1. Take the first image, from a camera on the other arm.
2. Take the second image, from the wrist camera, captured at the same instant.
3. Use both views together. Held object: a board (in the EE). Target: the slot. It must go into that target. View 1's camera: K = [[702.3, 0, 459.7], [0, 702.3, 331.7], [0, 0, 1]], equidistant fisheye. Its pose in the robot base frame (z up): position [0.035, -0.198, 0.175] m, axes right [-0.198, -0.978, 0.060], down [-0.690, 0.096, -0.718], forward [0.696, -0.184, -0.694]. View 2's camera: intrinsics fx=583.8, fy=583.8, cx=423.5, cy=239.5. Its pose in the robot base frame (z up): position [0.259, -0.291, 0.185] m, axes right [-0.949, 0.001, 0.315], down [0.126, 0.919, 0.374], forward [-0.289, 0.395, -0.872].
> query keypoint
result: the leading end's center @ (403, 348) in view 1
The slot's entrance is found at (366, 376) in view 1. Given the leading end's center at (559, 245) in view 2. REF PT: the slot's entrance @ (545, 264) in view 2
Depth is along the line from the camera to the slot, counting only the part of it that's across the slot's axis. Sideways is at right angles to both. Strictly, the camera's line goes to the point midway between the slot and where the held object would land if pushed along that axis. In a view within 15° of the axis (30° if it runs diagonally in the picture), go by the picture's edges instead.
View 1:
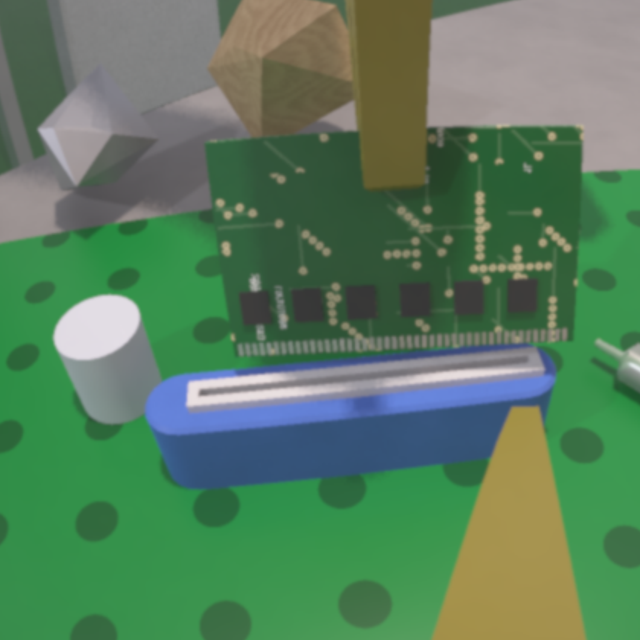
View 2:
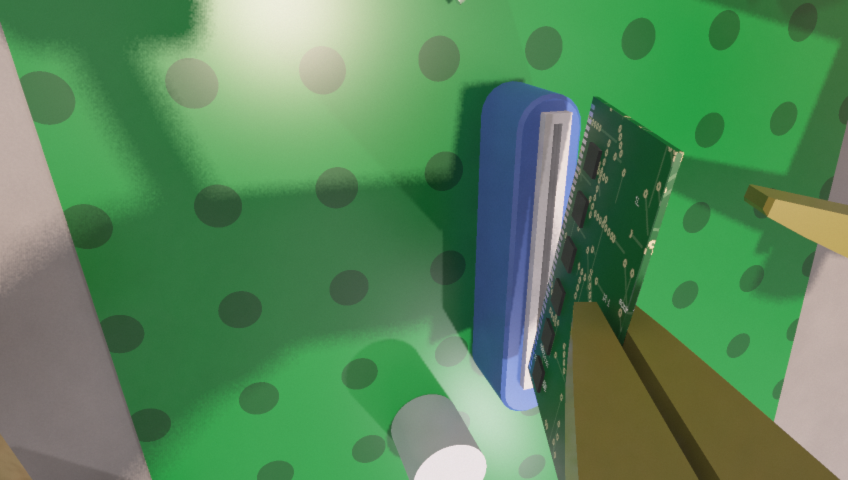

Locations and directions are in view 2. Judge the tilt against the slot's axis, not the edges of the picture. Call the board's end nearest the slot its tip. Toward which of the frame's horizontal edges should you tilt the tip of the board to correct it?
Toward the bottom edge
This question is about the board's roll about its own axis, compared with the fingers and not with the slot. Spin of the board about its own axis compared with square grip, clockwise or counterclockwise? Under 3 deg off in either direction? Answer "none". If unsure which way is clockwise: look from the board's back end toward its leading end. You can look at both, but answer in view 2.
clockwise
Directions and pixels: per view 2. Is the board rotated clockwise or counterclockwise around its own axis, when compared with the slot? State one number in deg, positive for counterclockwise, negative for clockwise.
-7
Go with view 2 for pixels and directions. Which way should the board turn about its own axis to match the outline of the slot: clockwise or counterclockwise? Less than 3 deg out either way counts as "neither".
counterclockwise
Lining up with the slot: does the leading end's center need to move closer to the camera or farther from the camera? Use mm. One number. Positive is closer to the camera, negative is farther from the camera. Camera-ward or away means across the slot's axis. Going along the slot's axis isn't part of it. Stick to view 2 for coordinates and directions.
-7.6
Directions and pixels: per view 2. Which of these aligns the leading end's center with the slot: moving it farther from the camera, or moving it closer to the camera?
farther
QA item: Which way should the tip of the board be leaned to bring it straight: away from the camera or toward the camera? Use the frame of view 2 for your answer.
The tip should be leaned 14° toward the camera.
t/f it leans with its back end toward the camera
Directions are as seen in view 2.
true
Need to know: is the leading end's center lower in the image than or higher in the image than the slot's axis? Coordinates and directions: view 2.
higher
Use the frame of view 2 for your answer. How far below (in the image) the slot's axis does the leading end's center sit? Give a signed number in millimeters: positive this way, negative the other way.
-7.5
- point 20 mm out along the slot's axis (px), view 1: (363, 323)
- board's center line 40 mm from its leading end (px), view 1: (396, 204)
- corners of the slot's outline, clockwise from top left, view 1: (202, 388), (524, 355), (527, 362), (202, 396)
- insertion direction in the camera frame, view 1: [-0.06, 0.72, 0.69]
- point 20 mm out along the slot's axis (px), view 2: (578, 291)
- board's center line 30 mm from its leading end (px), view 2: (583, 292)
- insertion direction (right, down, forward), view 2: [-0.31, -0.37, 0.87]
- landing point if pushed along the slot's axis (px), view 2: (545, 235)
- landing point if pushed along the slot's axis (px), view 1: (403, 370)
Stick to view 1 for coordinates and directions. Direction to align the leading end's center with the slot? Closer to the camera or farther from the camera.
closer
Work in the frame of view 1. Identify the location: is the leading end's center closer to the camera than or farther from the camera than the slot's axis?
farther
